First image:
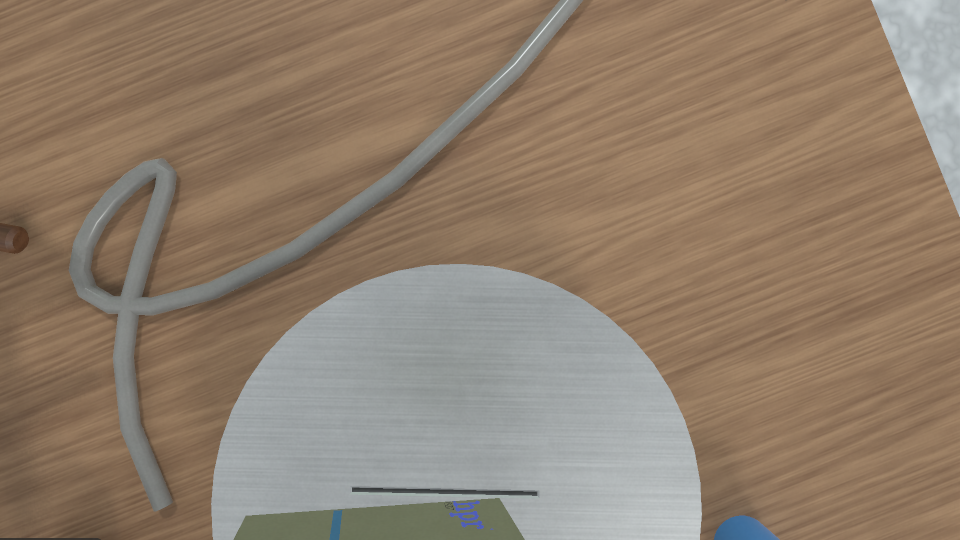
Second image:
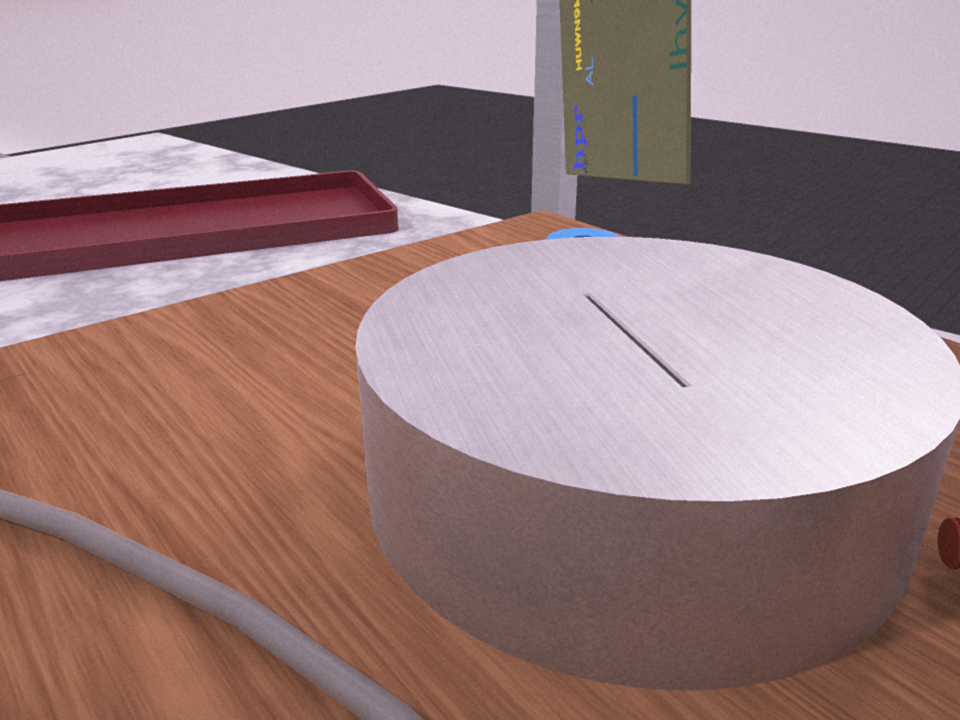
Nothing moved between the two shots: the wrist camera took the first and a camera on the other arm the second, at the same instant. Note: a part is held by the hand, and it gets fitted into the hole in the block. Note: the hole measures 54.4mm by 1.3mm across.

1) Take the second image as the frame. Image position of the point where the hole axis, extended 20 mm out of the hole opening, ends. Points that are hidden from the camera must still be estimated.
(637, 257)
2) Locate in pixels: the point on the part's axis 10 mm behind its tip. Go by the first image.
(378, 527)
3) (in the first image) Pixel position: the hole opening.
(444, 492)
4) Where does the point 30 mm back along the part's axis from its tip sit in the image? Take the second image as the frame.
(615, 21)
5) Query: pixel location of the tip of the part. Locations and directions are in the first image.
(377, 508)
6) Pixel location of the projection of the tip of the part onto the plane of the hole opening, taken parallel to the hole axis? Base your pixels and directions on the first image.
(404, 449)
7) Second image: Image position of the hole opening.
(630, 334)
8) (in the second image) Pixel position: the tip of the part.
(618, 178)
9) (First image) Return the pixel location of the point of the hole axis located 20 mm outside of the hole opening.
(439, 521)
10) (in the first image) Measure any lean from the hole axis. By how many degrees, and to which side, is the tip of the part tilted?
11° to the left
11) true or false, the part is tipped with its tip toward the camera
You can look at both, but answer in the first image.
false
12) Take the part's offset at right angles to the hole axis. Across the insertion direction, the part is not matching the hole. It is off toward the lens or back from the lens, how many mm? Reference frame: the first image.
Toward the lens, 8.8 mm.
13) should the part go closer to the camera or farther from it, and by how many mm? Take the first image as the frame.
farther from the camera, 8.8 mm
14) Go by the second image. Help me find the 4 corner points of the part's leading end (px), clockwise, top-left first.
(568, 174), (571, 174), (686, 183), (681, 184)
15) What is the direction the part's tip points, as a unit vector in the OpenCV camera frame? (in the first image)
[-0.19, 0.01, 0.98]
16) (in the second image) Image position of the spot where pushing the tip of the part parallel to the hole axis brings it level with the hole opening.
(604, 362)
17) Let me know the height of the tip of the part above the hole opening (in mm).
42.5 mm
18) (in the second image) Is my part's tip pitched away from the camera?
No.
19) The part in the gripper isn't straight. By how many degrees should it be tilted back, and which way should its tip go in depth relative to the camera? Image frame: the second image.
10°, tip away from the camera
